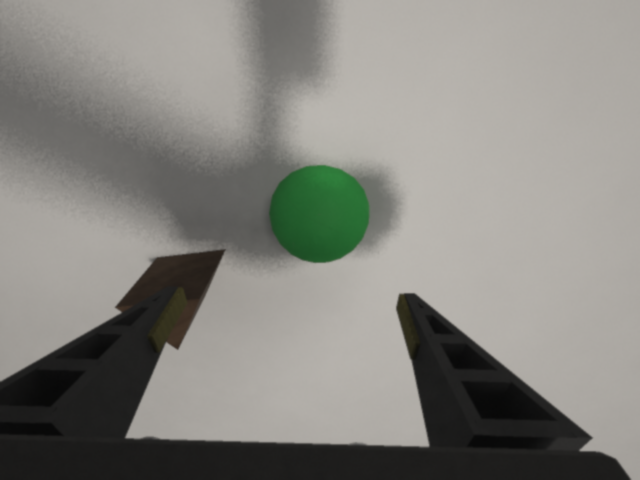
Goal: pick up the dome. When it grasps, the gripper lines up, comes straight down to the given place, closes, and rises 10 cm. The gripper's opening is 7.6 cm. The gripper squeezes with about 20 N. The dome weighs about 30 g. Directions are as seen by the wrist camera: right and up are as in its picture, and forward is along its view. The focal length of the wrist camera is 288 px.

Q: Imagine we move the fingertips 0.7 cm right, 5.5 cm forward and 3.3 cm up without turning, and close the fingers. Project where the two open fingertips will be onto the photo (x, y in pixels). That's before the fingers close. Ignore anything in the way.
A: (245, 215) and (383, 219)

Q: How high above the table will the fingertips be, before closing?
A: 0.9 cm

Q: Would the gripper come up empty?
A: No.
